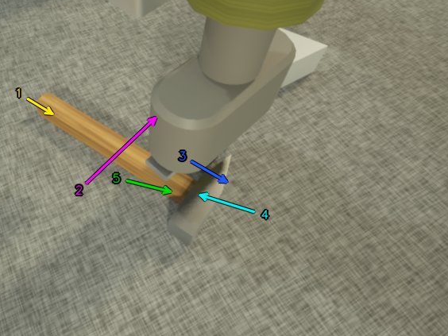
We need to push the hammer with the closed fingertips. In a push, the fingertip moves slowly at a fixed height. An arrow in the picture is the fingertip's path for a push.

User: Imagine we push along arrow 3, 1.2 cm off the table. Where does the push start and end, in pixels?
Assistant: From (191, 161) to (226, 181)

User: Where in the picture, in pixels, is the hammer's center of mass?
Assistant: (188, 194)

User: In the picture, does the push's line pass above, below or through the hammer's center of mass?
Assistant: Above it

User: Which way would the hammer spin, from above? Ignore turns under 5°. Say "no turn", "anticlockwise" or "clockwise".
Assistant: clockwise
